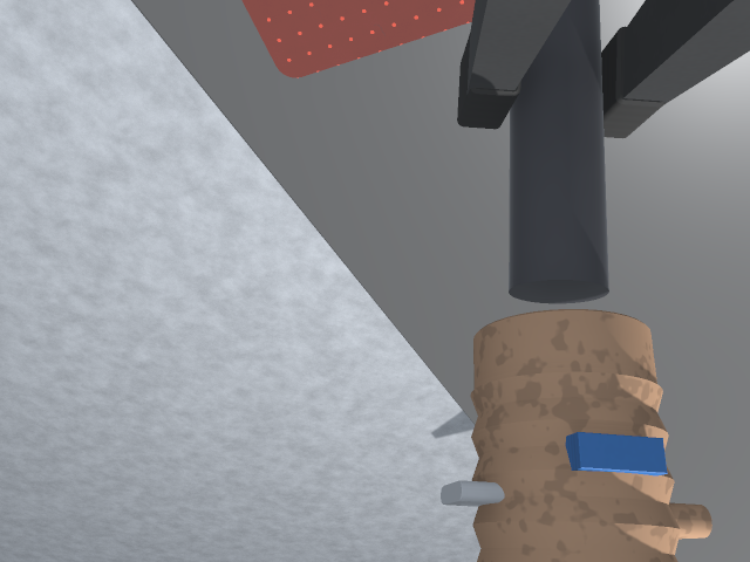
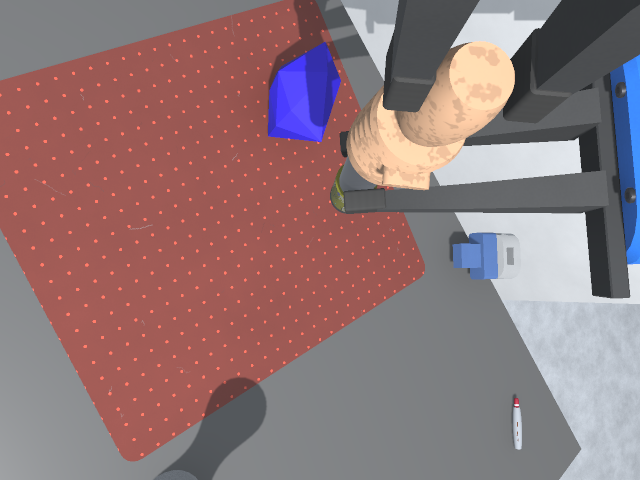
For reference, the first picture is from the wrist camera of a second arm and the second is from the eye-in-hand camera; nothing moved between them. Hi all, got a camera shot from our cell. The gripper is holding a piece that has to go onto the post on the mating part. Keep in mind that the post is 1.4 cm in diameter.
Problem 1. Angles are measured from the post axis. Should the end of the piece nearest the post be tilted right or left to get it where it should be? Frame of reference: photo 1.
right

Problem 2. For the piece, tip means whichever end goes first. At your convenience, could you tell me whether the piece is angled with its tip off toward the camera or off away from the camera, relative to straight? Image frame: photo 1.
Away

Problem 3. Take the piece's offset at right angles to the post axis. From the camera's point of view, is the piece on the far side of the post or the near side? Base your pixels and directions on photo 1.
The near side

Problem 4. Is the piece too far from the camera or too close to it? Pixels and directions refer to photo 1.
Too close to the camera, by 3.1 mm.

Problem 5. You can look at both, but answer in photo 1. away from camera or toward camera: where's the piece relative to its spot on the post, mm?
toward camera, 3.1 mm
